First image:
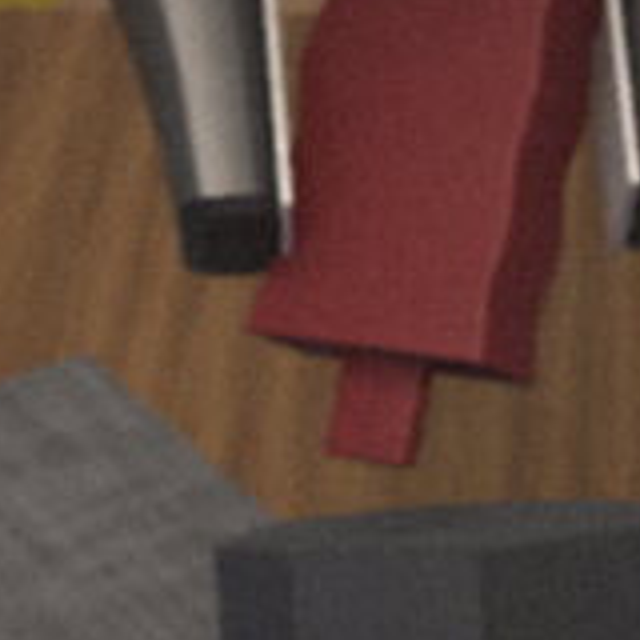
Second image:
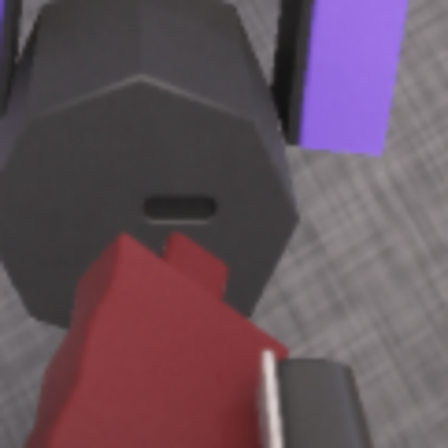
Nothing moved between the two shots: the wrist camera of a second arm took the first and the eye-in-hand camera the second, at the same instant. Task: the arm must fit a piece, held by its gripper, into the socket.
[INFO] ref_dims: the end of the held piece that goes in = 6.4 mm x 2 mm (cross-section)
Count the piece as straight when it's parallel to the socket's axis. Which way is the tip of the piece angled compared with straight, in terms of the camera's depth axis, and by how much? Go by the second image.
Toward the camera, 7°

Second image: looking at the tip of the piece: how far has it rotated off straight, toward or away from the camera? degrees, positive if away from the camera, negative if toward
-7°

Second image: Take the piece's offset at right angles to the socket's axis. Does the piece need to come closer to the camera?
Yes.

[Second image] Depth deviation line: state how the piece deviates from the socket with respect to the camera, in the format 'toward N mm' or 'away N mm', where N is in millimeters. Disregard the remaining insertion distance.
away 1.4 mm

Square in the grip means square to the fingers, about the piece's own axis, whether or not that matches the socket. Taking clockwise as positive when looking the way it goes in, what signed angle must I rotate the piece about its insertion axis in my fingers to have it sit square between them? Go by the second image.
-31°

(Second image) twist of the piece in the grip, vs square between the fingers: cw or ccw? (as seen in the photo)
cw

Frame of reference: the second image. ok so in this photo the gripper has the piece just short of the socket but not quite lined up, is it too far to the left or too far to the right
too far to the right

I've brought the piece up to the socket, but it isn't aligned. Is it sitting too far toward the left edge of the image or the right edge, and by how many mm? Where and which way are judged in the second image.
The right edge, 1.3 mm

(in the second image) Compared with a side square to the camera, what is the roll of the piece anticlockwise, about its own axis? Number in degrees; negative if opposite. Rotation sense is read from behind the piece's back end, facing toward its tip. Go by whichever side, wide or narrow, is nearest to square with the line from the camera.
-21

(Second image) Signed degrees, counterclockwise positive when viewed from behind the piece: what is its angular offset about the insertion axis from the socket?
-32

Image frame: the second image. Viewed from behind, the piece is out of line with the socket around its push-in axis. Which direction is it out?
Clockwise

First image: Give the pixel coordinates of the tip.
x=368, y=460

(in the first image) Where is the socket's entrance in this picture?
x=397, y=529

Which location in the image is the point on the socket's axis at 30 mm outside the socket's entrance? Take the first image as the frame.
x=365, y=44

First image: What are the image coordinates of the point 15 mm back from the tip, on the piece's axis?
x=416, y=228

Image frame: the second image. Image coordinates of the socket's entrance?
x=179, y=209

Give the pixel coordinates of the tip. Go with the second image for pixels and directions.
x=197, y=254

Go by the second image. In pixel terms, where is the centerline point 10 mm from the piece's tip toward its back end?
x=171, y=352

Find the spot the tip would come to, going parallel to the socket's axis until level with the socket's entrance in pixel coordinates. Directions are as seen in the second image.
x=194, y=221

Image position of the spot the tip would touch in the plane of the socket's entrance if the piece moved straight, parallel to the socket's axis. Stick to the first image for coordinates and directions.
x=373, y=529

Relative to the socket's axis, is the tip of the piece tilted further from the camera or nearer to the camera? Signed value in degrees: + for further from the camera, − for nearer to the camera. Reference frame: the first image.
-9
